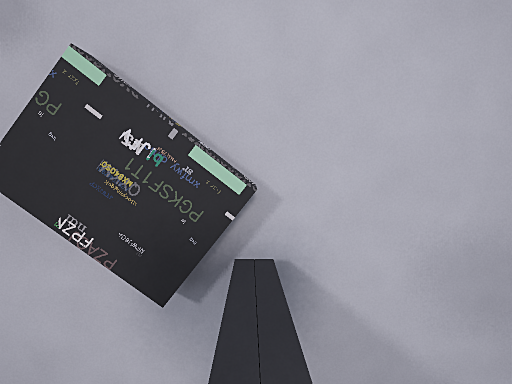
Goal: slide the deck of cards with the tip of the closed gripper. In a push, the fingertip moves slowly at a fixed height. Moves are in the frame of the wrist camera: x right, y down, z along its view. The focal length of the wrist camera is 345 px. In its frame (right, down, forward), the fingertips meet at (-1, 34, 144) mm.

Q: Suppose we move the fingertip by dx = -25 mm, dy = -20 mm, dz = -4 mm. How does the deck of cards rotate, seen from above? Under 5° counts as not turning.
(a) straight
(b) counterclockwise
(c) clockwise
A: a

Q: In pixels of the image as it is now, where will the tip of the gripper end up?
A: (191, 225)

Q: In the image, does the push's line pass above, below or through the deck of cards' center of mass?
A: Through it

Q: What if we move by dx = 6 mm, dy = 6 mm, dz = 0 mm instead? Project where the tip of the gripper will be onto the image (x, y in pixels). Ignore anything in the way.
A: (267, 285)

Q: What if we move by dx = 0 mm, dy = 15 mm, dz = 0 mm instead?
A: (253, 309)

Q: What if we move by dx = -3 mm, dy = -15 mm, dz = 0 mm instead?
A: (247, 236)
